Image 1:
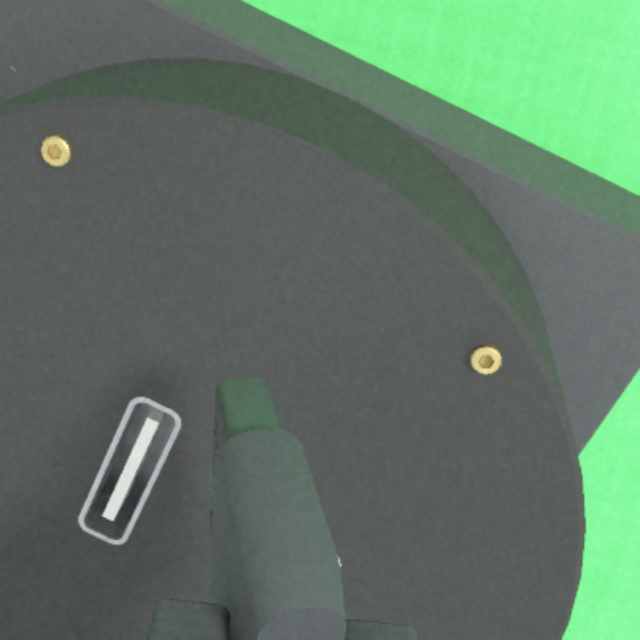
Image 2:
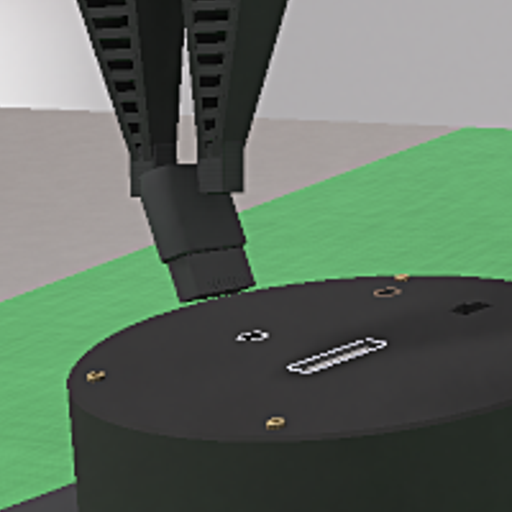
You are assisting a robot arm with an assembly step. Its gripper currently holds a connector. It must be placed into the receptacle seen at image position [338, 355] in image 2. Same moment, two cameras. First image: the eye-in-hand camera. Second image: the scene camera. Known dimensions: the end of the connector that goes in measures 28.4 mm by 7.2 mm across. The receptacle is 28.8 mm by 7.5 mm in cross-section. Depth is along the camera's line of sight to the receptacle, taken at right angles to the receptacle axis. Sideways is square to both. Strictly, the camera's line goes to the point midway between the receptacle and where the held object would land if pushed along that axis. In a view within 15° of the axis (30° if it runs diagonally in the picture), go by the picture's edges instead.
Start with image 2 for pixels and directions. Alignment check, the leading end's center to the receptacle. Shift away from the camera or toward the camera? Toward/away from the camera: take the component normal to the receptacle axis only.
away

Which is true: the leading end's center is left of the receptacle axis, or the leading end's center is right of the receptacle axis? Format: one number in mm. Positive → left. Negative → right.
+30.3

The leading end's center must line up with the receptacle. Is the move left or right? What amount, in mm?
right, 30.3 mm

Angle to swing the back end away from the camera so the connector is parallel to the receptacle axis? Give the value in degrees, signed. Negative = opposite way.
-20

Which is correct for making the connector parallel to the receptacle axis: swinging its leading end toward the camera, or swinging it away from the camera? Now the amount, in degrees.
away, 20°

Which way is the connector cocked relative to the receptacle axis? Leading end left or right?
right

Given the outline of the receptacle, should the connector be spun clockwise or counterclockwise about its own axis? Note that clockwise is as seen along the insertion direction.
clockwise

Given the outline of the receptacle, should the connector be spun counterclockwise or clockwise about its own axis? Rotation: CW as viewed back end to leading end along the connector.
clockwise

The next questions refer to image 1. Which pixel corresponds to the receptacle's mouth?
(128, 473)

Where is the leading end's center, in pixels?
(238, 459)

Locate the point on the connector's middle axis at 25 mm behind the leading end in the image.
(274, 609)

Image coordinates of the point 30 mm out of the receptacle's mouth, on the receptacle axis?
(61, 592)

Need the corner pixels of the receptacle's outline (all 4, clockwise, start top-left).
(137, 398), (178, 418), (119, 542), (81, 524)

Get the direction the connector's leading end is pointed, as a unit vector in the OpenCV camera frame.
[-0.22, -0.51, 0.83]

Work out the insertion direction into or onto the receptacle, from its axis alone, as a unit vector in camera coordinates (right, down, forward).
[0.15, -0.34, 0.93]

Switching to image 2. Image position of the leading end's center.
(219, 294)

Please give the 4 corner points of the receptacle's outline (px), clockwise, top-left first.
(288, 367), (366, 340), (385, 344), (307, 372)

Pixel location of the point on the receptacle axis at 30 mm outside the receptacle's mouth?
(331, 250)

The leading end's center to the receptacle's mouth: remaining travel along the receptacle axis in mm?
22.4 mm

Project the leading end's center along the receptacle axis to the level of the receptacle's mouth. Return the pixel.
(225, 375)

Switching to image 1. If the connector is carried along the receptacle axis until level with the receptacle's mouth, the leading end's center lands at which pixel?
(266, 383)
